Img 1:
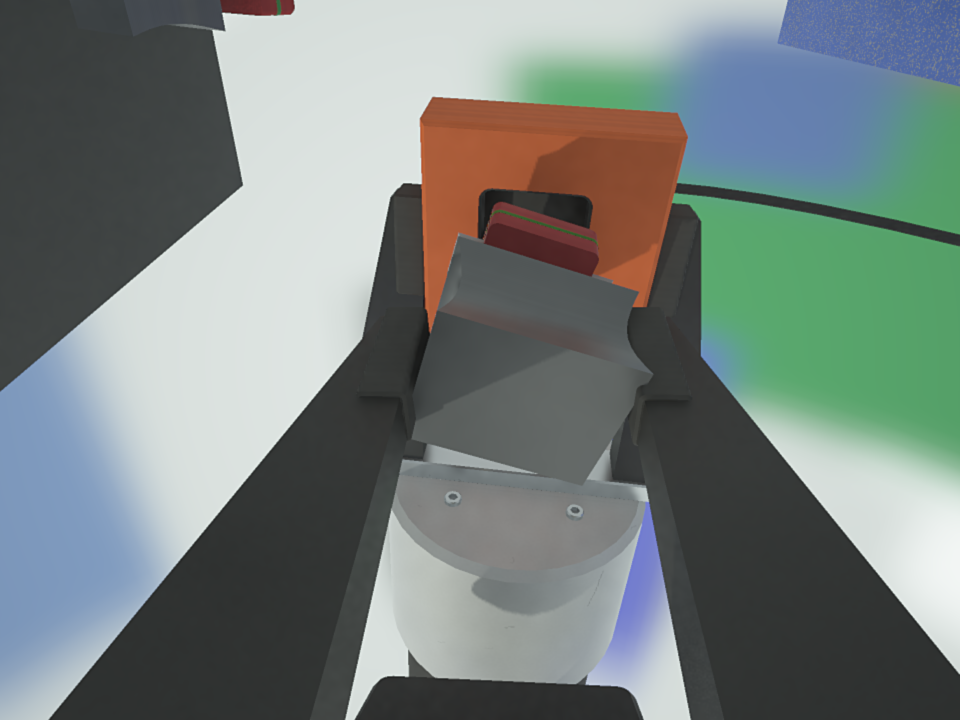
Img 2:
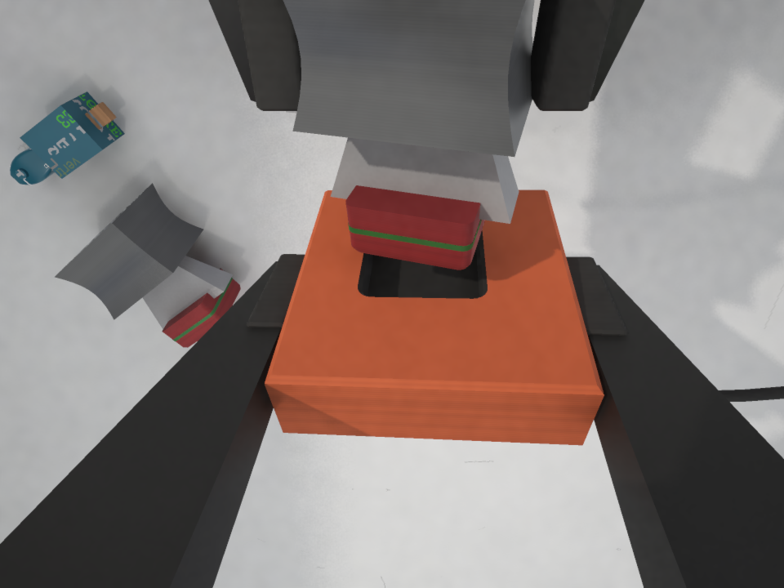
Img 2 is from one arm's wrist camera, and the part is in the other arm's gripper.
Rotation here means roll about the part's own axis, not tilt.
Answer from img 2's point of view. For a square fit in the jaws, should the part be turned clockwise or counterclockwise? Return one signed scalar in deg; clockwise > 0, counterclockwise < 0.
-18

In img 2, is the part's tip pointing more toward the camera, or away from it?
away

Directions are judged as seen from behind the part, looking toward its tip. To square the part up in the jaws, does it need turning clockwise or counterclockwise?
counterclockwise

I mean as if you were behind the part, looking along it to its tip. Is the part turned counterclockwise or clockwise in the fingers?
clockwise

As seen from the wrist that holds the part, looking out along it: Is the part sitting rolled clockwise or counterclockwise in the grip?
clockwise
